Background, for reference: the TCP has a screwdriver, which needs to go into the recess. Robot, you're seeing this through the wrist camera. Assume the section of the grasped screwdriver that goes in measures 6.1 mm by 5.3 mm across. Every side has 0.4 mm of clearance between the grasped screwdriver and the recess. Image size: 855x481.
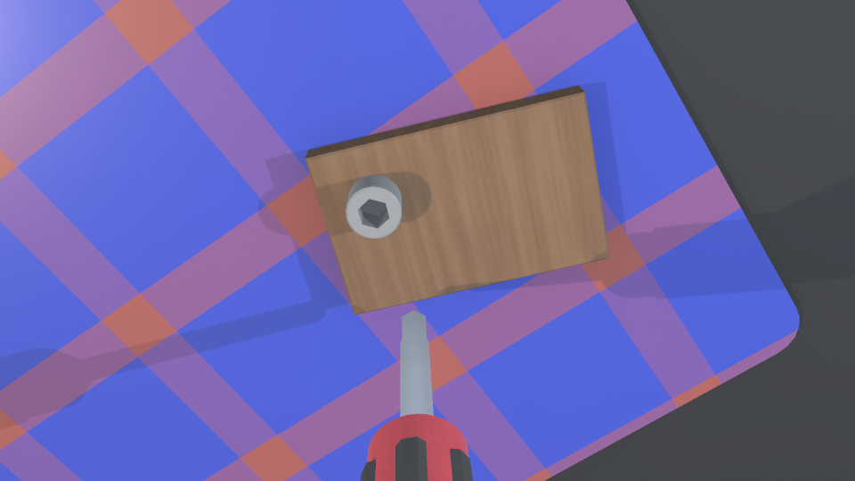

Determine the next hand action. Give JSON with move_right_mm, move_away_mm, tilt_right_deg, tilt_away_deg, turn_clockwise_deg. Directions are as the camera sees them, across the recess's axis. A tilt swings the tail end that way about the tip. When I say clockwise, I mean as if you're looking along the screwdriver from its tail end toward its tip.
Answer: {"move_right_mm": -9.2, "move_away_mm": -25.1, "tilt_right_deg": 0, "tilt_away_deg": 0, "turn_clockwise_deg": -12}
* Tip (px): [413, 321]
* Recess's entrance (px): [373, 213]
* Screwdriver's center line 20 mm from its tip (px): [415, 371]
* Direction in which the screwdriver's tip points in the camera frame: [-0.03, -0.40, 0.92]
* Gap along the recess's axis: 1.5 mm
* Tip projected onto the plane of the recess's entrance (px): [413, 317]
